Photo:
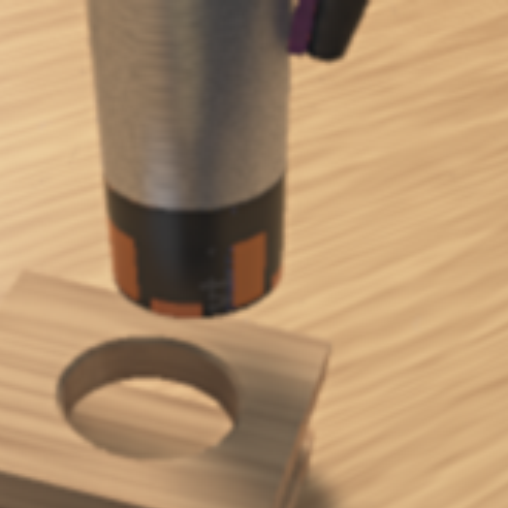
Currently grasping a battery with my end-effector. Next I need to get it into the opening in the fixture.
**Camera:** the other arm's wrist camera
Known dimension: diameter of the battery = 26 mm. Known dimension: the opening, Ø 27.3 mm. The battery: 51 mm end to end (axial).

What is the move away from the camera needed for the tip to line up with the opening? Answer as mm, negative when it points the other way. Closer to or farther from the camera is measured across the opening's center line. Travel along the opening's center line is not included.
-15.5
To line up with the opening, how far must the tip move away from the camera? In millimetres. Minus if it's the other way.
-15.5
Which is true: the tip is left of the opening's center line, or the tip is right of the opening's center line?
Right
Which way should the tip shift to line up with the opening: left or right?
Left
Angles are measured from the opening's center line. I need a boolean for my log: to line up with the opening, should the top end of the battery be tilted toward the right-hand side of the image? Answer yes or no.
yes
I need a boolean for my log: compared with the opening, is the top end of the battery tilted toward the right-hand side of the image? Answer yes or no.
no
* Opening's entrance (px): (150, 394)
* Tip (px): (197, 270)
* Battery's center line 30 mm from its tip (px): (191, 53)
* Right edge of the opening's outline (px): (239, 399)
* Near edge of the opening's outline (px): (146, 456)
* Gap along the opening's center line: 11.0 mm
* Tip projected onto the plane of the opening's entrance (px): (193, 333)
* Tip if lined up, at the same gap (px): (152, 332)
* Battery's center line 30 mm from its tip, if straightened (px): (210, 56)
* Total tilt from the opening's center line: 5 degrees
